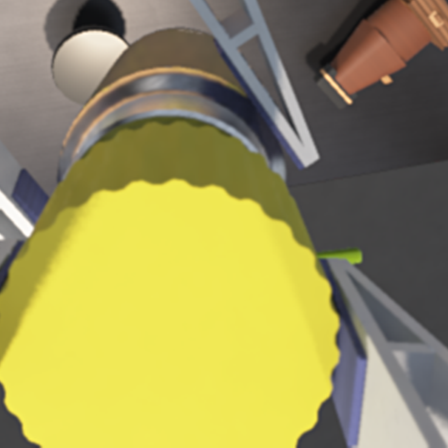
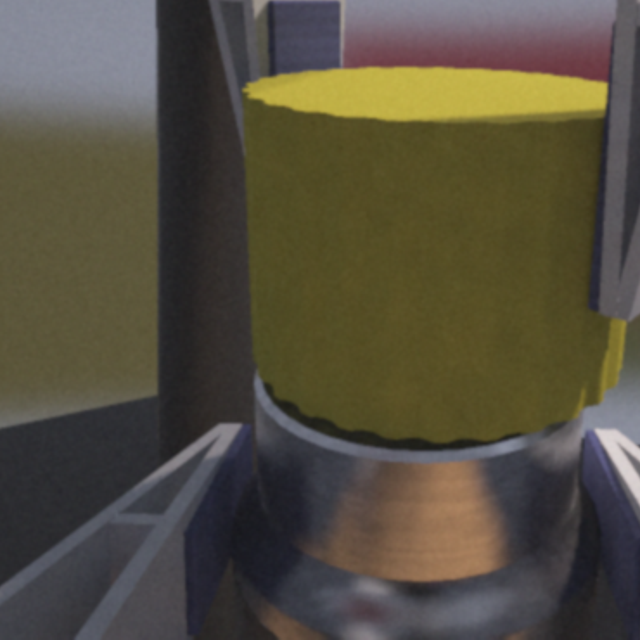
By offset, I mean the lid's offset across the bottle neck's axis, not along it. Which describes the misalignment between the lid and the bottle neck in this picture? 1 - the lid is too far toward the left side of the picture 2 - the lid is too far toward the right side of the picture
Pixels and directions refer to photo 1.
2

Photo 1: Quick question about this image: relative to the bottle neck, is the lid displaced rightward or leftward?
It's displaced rightward.

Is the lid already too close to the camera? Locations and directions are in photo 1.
No
